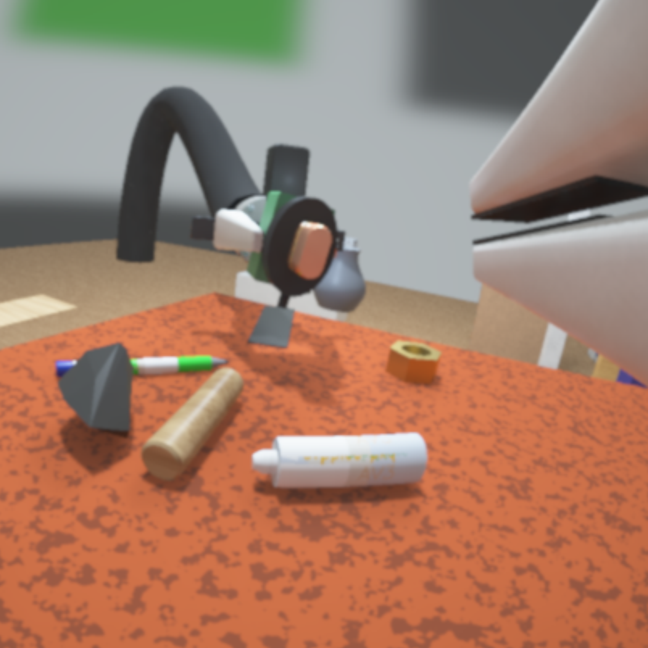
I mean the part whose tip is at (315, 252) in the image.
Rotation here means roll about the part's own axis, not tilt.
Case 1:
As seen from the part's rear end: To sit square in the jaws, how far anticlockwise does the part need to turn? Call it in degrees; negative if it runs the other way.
-11
